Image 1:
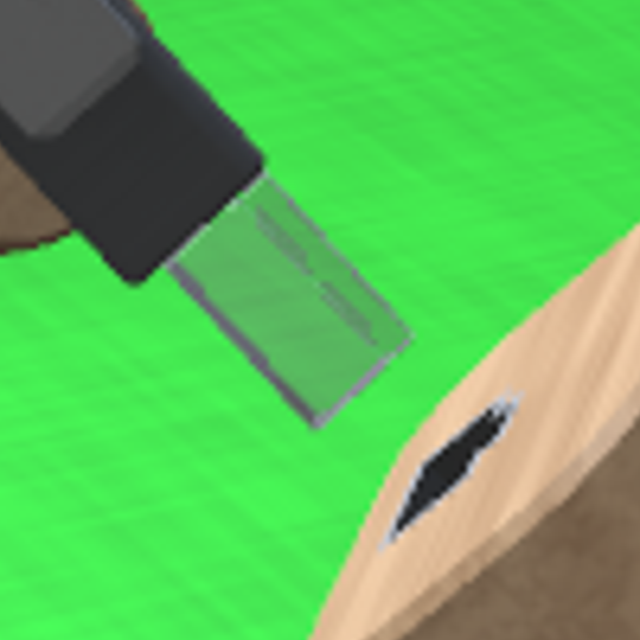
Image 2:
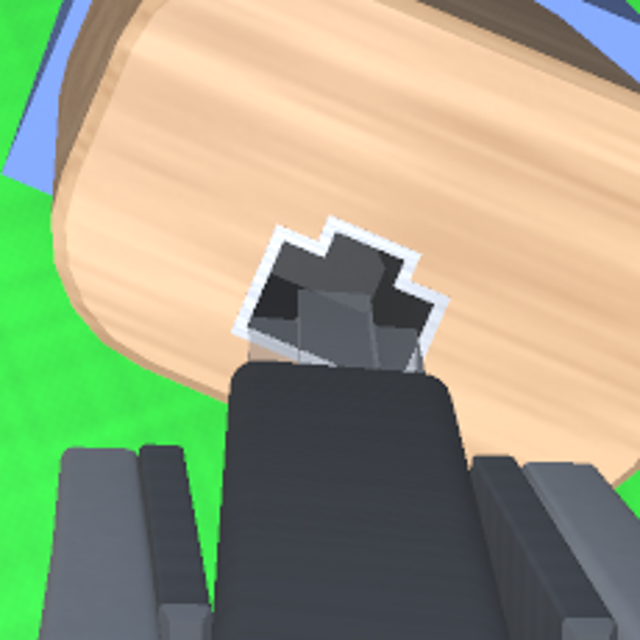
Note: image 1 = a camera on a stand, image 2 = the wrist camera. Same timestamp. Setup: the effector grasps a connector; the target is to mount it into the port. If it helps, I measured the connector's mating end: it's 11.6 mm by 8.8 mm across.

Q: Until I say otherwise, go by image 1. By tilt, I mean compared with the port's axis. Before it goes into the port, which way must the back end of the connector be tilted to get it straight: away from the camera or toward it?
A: The back end must be tilted 6° toward the camera.
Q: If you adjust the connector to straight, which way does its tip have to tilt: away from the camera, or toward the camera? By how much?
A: Away from the camera, 6 degrees
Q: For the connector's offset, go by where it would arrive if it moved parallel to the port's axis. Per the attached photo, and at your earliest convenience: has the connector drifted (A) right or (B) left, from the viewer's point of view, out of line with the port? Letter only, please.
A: B
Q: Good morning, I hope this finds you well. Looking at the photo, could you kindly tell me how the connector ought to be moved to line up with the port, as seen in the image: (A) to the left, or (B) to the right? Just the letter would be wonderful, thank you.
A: B
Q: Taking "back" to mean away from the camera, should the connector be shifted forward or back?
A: forward
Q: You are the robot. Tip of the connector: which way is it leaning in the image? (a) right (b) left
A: b
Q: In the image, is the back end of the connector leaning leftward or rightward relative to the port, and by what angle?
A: Rightward, 2°
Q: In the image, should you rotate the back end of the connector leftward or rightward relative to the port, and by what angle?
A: Leftward, 2°
